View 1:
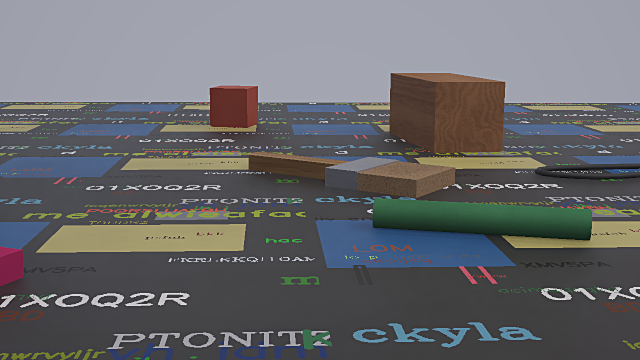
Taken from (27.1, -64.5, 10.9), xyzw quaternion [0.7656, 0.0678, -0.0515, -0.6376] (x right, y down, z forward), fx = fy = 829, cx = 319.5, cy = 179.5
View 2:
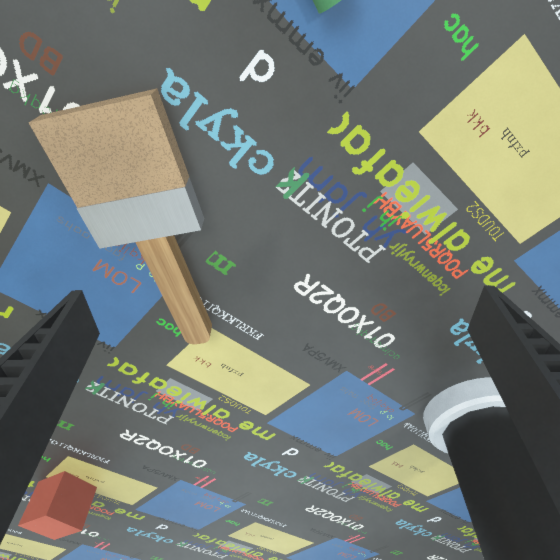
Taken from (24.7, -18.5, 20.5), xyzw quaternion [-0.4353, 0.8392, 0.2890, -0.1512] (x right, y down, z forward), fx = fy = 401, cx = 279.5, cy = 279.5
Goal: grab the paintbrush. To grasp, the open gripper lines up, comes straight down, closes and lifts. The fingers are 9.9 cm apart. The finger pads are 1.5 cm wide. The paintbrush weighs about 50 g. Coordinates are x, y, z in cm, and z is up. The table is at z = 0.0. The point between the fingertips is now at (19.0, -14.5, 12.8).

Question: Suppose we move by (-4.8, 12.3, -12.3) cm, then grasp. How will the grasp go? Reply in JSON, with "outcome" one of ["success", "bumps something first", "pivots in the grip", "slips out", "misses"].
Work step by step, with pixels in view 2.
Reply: Open fingertips: (97, 308) and (245, 307)
Their height above the table: 0.5 cm
Way in: clear.
The fingers overlap it by 0.7 cm from their tips.
Width at the pads: 1.9 cm
Once gripped, the pads press on it head-on.
Weight: about 50 g
Center of mass: (145, 219), 6.9 cm horizontally from the middle of where it's gripped
The pads can hold that.
Answer: {"outcome": "success"}

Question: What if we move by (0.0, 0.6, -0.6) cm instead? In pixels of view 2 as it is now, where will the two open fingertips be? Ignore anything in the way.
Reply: (84, 308) and (444, 304)

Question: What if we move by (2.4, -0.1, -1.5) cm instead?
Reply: (41, 214) and (427, 209)

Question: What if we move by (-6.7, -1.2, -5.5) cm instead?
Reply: (278, 308) and (504, 305)

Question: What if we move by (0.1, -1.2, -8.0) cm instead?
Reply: (182, 164) and (428, 161)
